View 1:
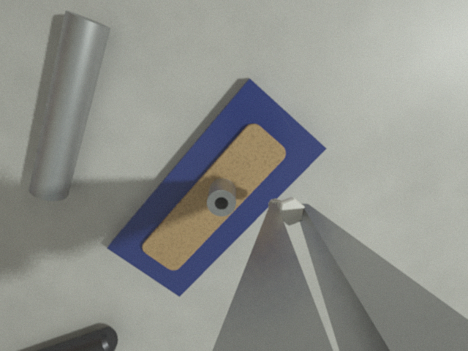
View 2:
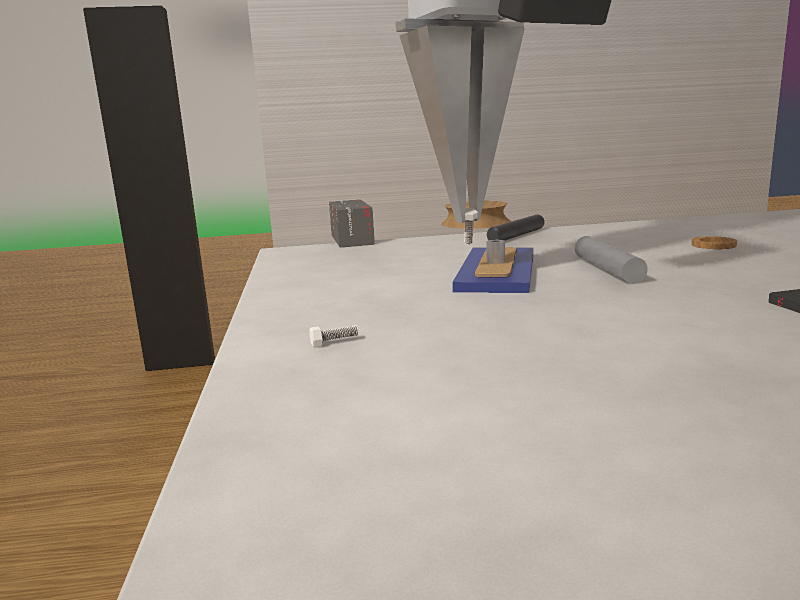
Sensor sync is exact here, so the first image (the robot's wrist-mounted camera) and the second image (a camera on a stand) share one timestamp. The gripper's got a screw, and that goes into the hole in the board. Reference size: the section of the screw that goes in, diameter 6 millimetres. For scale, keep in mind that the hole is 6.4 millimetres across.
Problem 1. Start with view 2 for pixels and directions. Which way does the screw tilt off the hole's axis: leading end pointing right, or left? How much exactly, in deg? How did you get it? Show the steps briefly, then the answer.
Leading end at (468, 242)
20 mm back along its center line: (469, 217)
If it were straight, that would be at (467, 214)
The difference has a component of 2.0 px right
At about 1.45 px/mm, that's 2.0 / 1.45 = 1.4 mm
Its back end leans asin(1.4 / 20) = 4° that way, so its leading end points left
Final answer: left, 4°
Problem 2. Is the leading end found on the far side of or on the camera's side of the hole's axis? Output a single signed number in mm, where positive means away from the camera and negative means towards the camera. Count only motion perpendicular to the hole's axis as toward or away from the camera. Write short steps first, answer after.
View 2: leading end at (468, 242), hole at (495, 241)
View 1: leading end at (274, 205), hole at (221, 203)
Let g be the gap along the axis, d the offset away from view 2's camera, and s the offset to the right in view 2
s ≈ -19.6 mm
In view 2 it looks -0.3 mm out along the axis: 0.98 g + 0.18 d = -0.3
In view 1 it looks -1.3 mm out along the axis: 0.42 g + 0.79 d - 0.45 s = -1.3
Solving: g = 2.3 mm, d = -14.0 mm
Final answer: -14.0
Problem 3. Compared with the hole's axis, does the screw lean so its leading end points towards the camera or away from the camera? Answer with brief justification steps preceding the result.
If it were straight, the screw would be seen about 79° from end-on
It's seen about 59° from end-on
Its back end leans 79 - 59 = 20° towards the camera, so its leading end points away from the camera
Final answer: away
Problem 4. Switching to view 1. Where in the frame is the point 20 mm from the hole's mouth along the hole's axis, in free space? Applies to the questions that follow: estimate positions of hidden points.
(219, 224)
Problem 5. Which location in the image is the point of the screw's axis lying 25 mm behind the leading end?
(292, 212)
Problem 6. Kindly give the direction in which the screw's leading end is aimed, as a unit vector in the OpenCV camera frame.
[-0.14, -0.01, 0.99]
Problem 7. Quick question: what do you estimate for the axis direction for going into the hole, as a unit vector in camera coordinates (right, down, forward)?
[0.00, -0.34, 0.94]
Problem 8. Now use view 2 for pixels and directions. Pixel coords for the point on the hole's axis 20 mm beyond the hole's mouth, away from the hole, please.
(495, 213)
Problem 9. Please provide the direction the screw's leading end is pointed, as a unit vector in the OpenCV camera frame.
[0.02, 0.81, 0.59]
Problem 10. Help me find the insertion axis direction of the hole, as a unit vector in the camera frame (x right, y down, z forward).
[0.05, 0.96, 0.27]
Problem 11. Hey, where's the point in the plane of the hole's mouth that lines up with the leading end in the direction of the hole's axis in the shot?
(468, 245)
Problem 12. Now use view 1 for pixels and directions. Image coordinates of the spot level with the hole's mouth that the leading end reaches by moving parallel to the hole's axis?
(273, 202)
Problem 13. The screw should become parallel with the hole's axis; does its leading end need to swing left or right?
right
